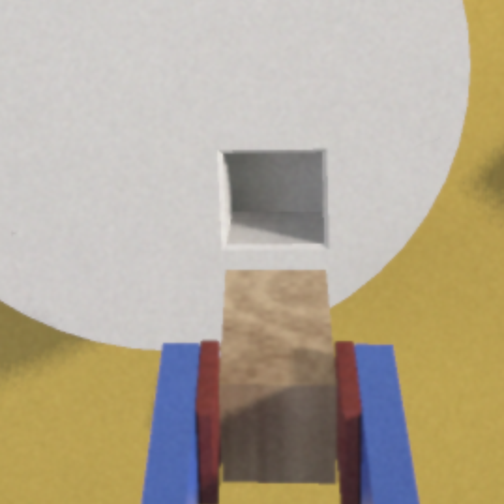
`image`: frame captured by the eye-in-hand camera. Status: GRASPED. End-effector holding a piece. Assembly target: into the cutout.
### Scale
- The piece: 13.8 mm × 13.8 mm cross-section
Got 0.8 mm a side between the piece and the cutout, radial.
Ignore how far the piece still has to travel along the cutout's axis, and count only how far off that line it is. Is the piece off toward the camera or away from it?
away
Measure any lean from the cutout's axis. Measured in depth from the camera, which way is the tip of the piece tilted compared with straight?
Toward the camera
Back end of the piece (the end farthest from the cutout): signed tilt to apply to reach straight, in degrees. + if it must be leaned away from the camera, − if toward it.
-3°
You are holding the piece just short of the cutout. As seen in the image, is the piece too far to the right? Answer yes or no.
Yes
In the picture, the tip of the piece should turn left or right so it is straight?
right
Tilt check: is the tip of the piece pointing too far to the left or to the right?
left
